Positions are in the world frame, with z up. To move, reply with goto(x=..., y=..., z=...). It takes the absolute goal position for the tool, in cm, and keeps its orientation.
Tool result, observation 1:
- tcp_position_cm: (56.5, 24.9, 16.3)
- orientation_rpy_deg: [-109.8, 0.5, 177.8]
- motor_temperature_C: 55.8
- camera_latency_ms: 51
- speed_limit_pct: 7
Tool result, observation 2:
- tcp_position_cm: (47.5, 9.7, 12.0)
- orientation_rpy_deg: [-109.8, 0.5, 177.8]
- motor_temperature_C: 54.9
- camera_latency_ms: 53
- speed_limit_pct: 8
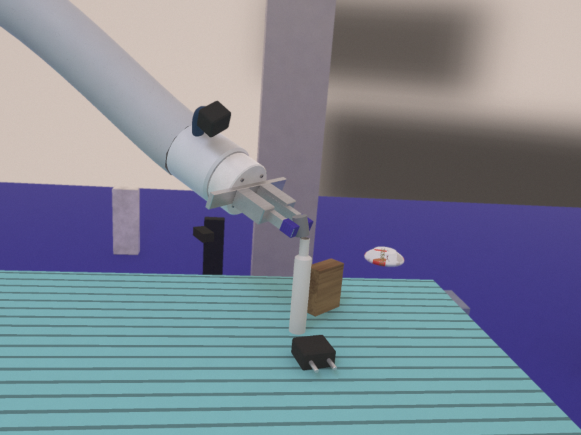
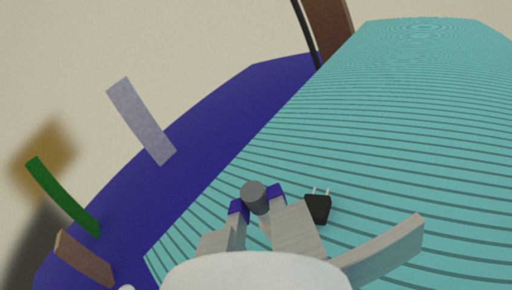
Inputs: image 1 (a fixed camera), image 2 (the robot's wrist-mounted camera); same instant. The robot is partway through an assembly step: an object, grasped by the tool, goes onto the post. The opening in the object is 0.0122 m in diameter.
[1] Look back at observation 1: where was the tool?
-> (56.5, 24.9, 16.3)
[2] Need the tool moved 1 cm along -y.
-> goto(x=47.5, y=8.7, z=12.0)
